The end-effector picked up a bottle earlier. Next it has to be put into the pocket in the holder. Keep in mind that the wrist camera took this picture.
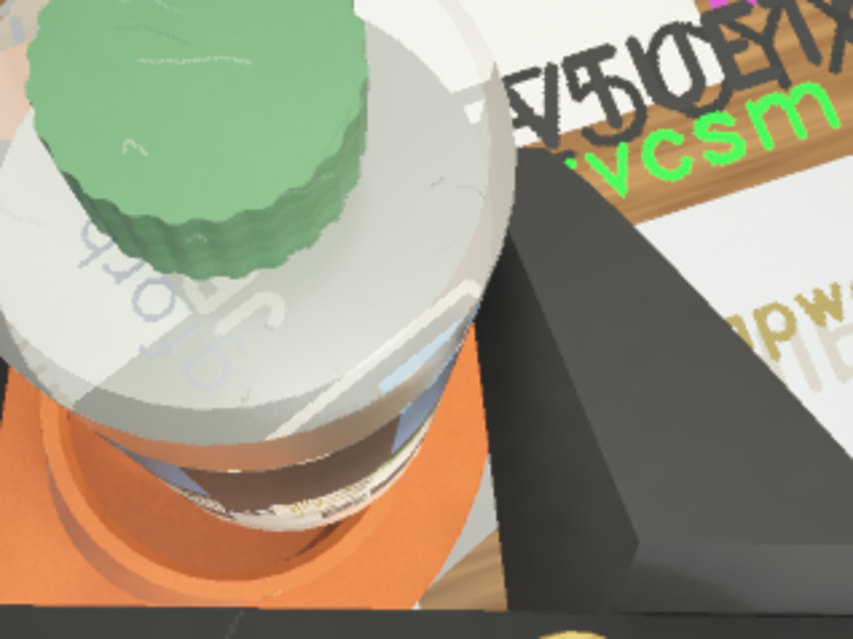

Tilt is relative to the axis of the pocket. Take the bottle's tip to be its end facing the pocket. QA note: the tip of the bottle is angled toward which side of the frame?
Right

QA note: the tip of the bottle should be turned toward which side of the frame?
Left

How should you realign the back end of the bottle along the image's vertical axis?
Tilt it up

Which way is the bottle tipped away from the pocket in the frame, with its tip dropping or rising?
rising

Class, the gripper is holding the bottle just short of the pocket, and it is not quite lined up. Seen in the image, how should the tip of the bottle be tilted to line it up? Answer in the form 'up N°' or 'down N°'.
down 2°

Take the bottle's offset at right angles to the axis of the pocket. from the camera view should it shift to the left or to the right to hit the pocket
to the left

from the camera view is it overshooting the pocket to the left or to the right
to the right

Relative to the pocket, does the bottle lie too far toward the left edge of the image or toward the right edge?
It lies too far toward the right edge.

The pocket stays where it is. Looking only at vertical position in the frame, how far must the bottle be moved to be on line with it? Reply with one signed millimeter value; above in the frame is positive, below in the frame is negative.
-1.6 mm

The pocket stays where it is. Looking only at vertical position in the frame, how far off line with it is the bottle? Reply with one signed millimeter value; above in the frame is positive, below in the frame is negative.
+1.6 mm

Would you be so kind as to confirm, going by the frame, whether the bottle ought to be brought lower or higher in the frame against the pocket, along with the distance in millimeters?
Lower, 1.6 mm
